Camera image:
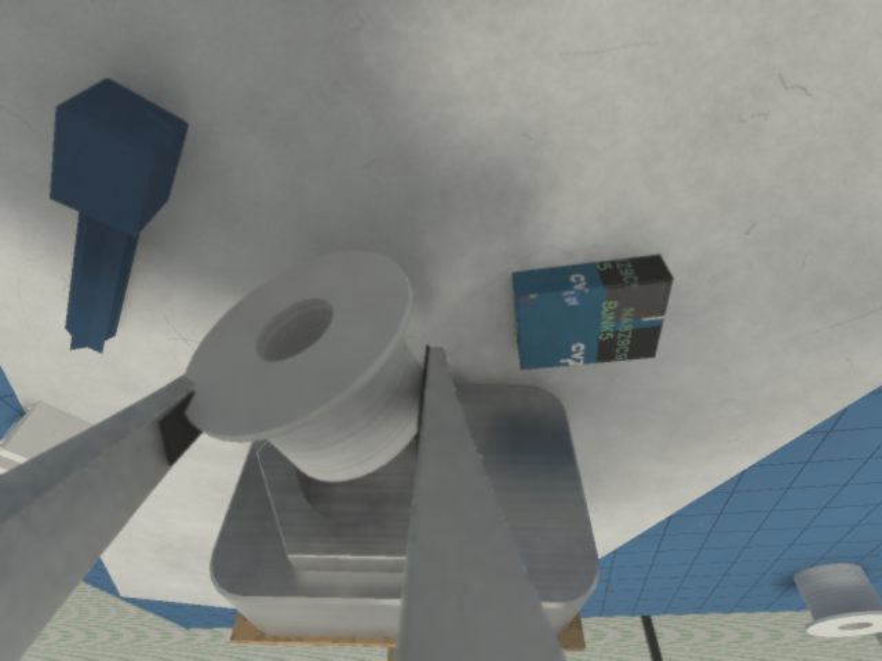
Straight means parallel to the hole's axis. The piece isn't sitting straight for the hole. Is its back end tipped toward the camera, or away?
Away
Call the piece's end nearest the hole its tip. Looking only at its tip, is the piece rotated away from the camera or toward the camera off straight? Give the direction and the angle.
Toward the camera, 7°
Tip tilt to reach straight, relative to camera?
7° away from the camera.
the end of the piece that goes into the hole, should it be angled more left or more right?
left
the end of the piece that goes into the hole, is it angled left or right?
right
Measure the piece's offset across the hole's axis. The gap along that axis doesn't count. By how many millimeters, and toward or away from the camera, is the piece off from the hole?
2 mm toward the camera.
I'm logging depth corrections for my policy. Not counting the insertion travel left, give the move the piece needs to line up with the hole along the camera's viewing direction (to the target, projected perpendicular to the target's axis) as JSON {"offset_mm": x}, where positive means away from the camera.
{"offset_mm": 2}
